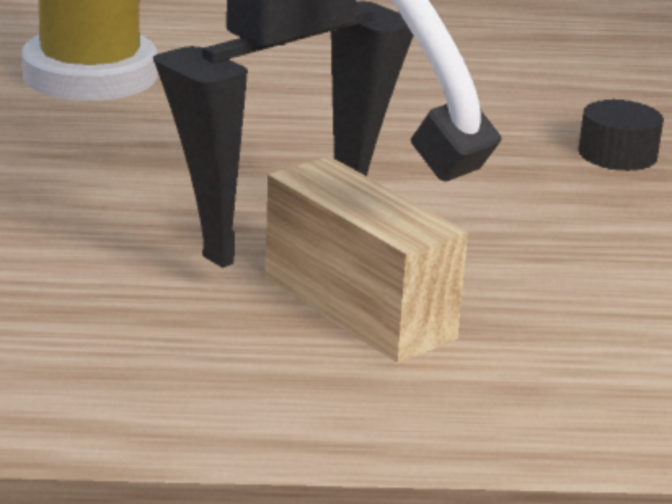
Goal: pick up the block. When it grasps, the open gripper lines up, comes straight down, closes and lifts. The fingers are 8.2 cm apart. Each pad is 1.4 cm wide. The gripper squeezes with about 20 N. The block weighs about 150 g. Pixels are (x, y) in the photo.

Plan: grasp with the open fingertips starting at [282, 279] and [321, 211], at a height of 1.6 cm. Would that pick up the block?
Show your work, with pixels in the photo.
Way in: clear.
The fingers overlap it by 4.4 cm from their tips.
They meet a corner or a slope.
That's too steep for friction to hold.
Answer: No.
